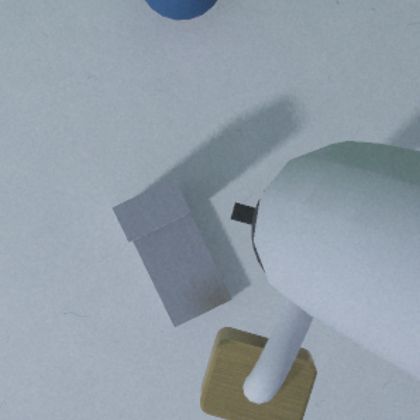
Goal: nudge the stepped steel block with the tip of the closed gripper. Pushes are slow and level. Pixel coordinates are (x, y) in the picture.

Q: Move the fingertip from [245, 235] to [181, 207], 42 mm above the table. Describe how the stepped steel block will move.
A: It slides, and turns counterclockwise by about 20° (seen from above).
